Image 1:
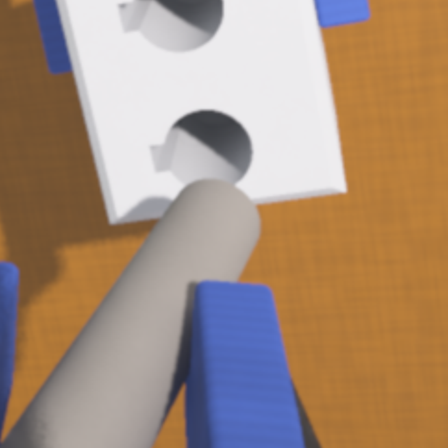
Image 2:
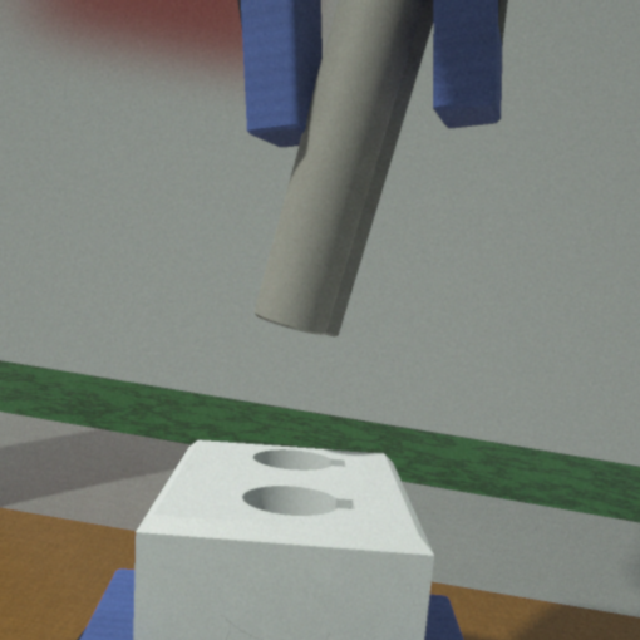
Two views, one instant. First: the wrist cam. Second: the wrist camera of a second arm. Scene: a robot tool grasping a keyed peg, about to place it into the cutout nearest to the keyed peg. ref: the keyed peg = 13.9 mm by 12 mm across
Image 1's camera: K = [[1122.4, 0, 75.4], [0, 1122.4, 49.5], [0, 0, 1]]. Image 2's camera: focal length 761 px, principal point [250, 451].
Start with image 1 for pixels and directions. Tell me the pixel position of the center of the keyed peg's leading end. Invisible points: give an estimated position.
[216, 219]
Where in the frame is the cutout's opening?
[208, 151]
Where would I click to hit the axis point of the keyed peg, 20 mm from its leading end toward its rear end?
[170, 293]
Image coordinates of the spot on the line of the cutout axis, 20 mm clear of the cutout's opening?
[199, 207]
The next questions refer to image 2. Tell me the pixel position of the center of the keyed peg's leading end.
[289, 324]
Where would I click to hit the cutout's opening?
[293, 459]
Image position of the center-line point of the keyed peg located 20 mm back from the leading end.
[325, 197]
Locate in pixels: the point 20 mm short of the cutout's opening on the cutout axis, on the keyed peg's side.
[302, 337]
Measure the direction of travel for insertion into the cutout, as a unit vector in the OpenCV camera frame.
[-0.06, 0.97, 0.24]
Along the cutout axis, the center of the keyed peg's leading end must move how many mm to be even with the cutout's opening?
21.9 mm
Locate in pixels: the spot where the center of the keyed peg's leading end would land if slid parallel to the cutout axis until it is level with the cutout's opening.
[280, 456]
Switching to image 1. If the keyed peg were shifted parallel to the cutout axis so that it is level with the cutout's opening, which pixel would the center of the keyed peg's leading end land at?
[223, 155]
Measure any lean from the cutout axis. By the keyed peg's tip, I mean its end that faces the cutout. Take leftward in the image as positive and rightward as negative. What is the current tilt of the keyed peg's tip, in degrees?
-12°
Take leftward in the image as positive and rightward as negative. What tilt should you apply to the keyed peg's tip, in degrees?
12°
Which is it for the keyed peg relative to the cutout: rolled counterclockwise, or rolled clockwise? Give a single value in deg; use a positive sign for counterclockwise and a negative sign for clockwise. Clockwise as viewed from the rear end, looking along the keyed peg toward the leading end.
12
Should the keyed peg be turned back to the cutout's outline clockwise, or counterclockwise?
clockwise
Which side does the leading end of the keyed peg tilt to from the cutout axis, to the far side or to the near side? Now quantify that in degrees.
3 degrees to the near side
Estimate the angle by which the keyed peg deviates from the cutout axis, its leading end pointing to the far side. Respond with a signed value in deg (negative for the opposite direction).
-3
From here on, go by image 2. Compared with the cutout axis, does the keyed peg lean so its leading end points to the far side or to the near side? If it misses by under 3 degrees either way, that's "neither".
neither
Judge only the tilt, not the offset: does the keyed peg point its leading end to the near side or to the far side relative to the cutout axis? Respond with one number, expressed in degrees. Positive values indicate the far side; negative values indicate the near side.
1
